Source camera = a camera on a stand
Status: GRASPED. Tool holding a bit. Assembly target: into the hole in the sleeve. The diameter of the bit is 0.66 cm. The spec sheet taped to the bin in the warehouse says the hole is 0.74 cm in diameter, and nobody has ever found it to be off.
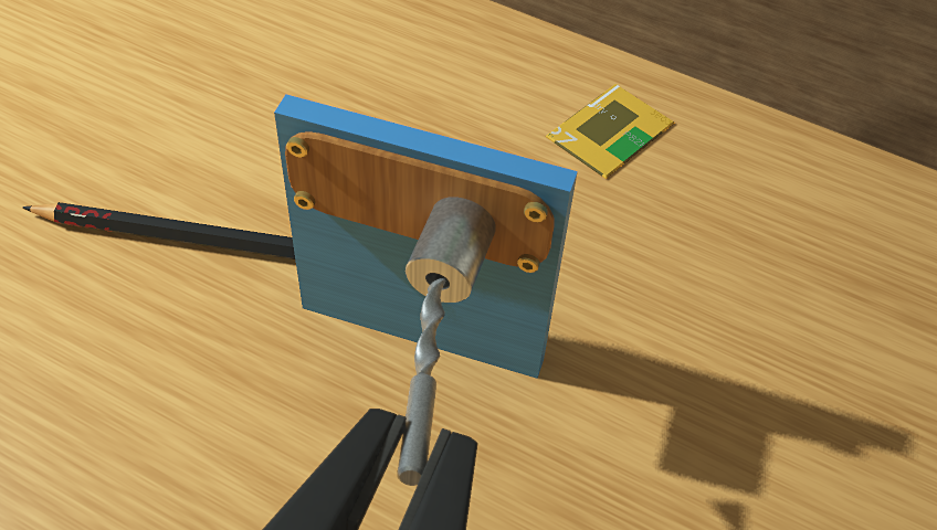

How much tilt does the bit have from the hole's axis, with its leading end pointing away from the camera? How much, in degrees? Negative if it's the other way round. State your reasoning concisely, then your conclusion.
If it were straight, the bit would be seen about 56° from end-on
It's seen about 39° from end-on
Its rear end leans 56 - 39 = 17° towards the camera, so its leading end points away from the camera
=> 17

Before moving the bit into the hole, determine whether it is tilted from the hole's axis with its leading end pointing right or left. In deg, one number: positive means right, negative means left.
-10

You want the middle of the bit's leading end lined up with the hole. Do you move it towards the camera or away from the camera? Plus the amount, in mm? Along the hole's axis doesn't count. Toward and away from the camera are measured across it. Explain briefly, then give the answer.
Leading end at (436, 285), hole at (437, 281)
Gap along the axis ≈ 4.5 mm
Pushed straight in, it lands at (441, 273)
Its miss has a component of 9.0 px towards the camera
Scale that way ≈ 2.01 px/mm
Offset = 9.0 / 2.01 = 4.5 mm
=> Away, 4.5 mm

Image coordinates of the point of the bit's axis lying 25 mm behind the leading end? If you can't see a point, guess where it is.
(428, 345)

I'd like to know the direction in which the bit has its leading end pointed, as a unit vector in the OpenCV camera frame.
[0.06, -0.61, 0.79]
